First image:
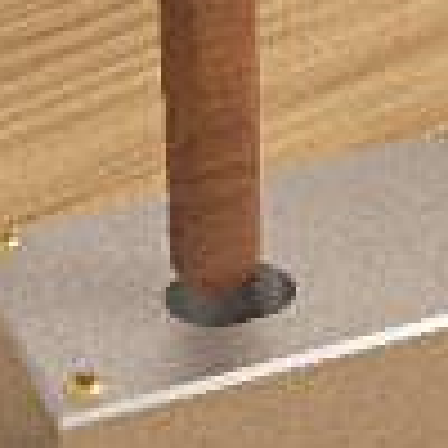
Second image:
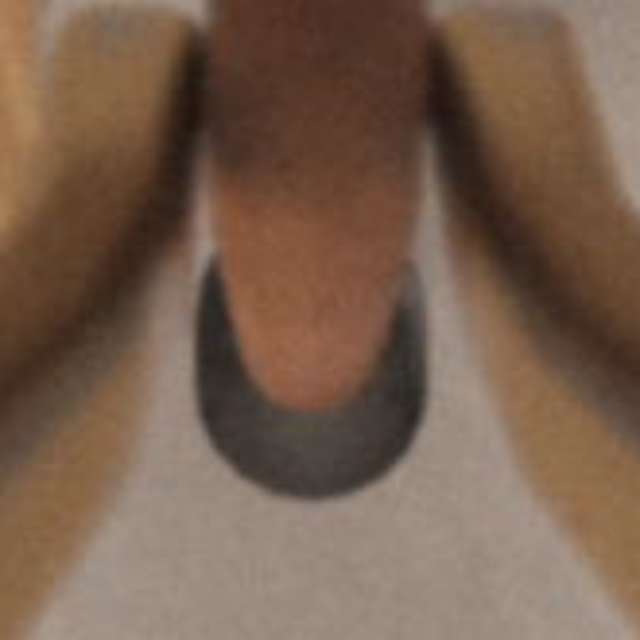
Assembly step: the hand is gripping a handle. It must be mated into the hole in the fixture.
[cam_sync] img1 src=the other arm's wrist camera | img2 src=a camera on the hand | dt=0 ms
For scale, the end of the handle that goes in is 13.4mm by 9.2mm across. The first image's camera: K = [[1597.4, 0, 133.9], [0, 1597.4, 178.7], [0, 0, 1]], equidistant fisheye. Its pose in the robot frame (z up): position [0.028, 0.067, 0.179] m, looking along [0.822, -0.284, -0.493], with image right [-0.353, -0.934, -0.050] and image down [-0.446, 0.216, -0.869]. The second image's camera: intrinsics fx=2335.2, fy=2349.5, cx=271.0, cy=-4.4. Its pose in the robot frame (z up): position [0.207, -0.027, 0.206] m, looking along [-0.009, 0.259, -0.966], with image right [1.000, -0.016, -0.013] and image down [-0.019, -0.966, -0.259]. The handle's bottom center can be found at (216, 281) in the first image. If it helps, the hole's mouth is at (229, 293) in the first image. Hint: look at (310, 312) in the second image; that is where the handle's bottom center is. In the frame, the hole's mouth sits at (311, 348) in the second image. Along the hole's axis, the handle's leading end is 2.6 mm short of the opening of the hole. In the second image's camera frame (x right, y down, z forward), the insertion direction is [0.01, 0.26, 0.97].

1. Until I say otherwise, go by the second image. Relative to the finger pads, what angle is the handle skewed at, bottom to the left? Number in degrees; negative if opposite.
-1
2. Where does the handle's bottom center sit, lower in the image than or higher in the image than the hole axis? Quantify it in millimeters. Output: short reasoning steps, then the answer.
Bottom at (310, 312), hole at (311, 348)
Gap along the axis ≈ 2.6 mm
Pushed straight in, it lands at (310, 317)
Its miss has a component of 30.8 px toward the top of the picture
Scale that way ≈ 15.08 px/mm
Offset = 30.8 / 15.08 = 2.0 mm
Final answer: Higher, 2.0 mm
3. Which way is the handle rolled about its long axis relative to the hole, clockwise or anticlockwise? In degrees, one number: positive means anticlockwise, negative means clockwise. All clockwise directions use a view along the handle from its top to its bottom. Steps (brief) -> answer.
Across its bottom, its midline runs from (268, 312) to (352, 312)
Matched to the hole, that would run from (268, 312) to (352, 312)
So it's rolled about 0°
Final answer: 0
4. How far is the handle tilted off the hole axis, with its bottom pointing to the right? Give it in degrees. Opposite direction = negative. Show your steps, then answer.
Bottom at (310, 312)
50 mm back along its center line: (313, 168)
If it were straight, that would be at (313, 169)
The difference has a component of 0.4 px to the left
At about 22.11 px/mm, that's 0.4 / 22.11 = 0.0 mm
Its top leans asin(0.0 / 50) = 0° that way
Final answer: 0
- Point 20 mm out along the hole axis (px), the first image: (227, 174)
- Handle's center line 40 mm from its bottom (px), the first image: (209, 29)
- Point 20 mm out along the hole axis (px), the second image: (312, 309)
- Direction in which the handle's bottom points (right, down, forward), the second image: [0.01, 0.26, 0.97]
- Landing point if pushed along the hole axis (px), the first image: (217, 296)
